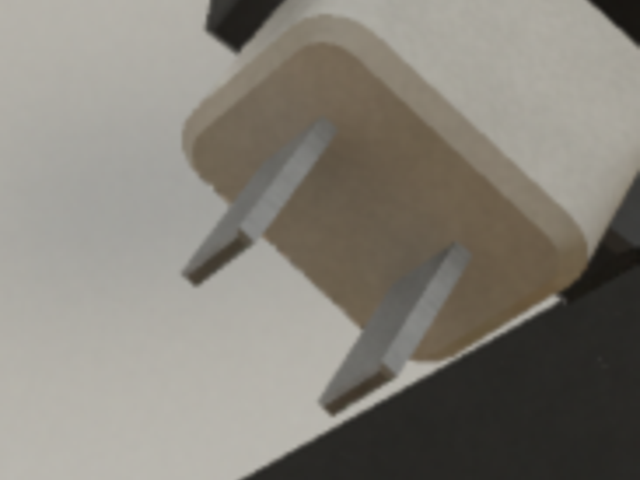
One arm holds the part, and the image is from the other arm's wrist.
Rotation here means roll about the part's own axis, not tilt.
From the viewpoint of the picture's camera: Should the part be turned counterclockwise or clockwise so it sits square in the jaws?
Counterclockwise
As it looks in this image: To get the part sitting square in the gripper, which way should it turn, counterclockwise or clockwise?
Counterclockwise
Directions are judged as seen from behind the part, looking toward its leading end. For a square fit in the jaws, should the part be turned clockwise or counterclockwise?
Clockwise
